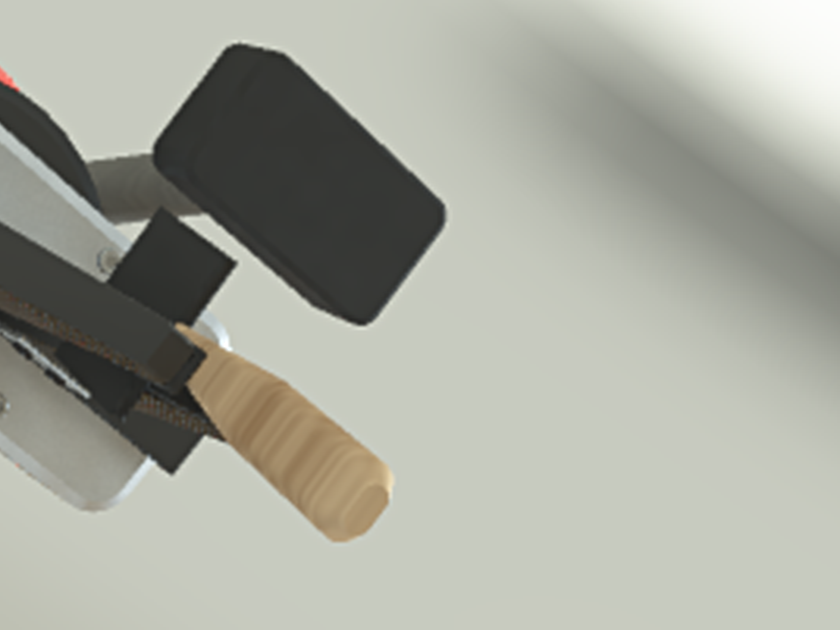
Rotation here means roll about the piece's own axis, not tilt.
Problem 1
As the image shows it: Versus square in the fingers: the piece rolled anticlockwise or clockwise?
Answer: Anticlockwise
